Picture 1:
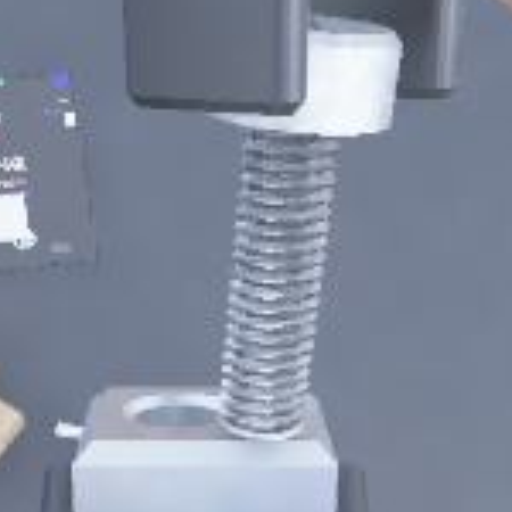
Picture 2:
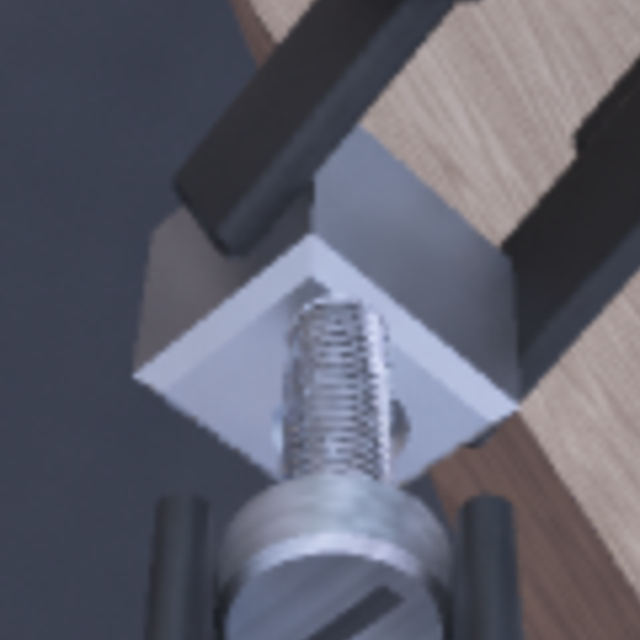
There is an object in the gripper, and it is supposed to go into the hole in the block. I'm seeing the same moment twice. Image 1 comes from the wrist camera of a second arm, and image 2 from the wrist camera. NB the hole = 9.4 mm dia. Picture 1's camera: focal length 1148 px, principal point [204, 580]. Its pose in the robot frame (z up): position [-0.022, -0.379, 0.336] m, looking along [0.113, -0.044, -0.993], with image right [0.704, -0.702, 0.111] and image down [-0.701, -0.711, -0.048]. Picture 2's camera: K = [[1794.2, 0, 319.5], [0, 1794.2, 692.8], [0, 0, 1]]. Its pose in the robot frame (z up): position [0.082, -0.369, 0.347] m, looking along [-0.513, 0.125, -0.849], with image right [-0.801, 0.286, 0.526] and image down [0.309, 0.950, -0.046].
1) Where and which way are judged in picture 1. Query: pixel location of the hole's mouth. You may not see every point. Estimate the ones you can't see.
[179, 409]

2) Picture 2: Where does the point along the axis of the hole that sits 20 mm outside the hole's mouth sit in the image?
[333, 617]

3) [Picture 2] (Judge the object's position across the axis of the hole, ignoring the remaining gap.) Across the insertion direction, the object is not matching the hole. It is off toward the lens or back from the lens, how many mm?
Toward the lens, 10 mm.

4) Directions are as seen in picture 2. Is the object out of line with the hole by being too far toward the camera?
Yes

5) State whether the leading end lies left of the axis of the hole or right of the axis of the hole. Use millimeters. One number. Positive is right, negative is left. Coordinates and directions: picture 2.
0

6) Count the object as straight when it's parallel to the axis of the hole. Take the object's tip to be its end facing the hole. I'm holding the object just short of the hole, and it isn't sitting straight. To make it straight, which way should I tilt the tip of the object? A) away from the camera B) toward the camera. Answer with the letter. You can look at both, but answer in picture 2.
B

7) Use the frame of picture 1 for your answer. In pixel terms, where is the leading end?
[260, 423]

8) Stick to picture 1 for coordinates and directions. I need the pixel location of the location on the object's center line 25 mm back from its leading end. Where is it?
[292, 136]

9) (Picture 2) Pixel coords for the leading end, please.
[338, 337]

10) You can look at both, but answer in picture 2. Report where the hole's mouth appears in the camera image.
[340, 429]

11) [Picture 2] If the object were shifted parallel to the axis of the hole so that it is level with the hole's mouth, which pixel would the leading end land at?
[338, 329]

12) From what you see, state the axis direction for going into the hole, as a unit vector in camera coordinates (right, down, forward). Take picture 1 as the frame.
[0.00, 0.90, 0.43]

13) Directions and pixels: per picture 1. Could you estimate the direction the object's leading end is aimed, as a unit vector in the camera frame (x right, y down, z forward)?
[-0.08, 0.85, 0.52]

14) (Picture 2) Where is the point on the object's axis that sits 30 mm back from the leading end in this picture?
[334, 600]

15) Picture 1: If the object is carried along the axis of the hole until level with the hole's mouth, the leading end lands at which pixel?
[260, 433]

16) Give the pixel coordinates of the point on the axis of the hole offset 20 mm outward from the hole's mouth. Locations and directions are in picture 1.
[177, 195]

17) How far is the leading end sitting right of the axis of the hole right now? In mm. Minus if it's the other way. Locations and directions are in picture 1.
8
